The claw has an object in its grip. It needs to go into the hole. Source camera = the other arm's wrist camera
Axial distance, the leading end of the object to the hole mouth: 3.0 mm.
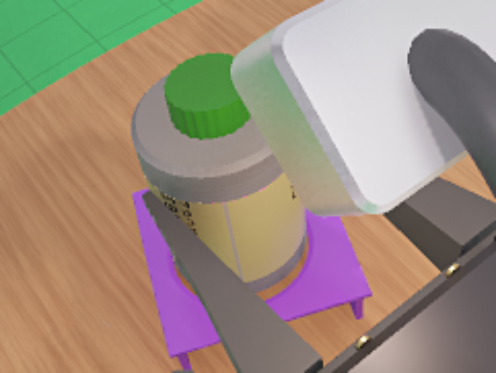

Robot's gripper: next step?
It's lined up and straight, so guide it straight in.
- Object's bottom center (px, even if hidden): (239, 240)
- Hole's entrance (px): (239, 245)
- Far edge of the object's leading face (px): (228, 192)
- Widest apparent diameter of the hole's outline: 138 px
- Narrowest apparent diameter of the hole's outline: 112 px
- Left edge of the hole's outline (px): (172, 261)
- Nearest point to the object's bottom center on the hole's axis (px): (238, 240)
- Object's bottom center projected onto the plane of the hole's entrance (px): (239, 244)
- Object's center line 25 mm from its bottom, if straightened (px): (230, 201)
